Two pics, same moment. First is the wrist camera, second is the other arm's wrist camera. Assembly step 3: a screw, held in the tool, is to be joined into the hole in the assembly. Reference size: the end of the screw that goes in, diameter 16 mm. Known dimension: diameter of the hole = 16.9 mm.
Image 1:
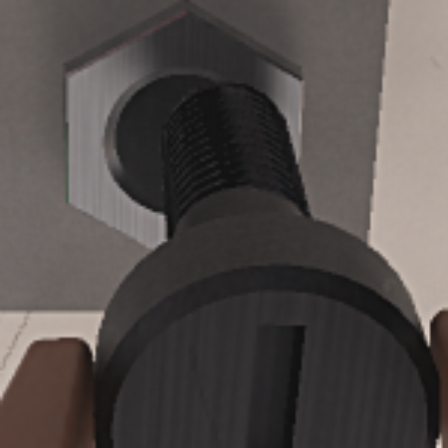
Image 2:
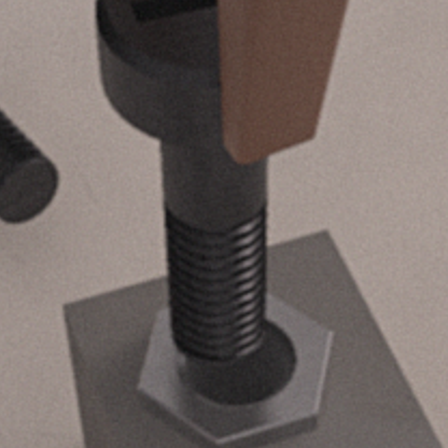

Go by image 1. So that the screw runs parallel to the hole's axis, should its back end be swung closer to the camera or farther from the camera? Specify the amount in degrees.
0.6 deg closer

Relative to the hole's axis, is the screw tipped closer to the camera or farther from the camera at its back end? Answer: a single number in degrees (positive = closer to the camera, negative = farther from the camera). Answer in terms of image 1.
-0.6
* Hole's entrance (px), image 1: [183, 143]
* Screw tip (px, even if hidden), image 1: [224, 139]
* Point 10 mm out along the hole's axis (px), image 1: [187, 174]
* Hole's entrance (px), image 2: [236, 359]
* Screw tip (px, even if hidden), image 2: [218, 331]
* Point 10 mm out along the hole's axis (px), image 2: [235, 319]
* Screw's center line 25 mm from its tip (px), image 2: [215, 224]
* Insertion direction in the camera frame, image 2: [0.02, 0.52, 0.85]
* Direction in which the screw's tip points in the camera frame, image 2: [0.00, 0.52, 0.85]
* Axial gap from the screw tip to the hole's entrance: 1.9 mm
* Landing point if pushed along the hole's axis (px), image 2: [218, 339]
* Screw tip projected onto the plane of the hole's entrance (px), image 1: [223, 134]
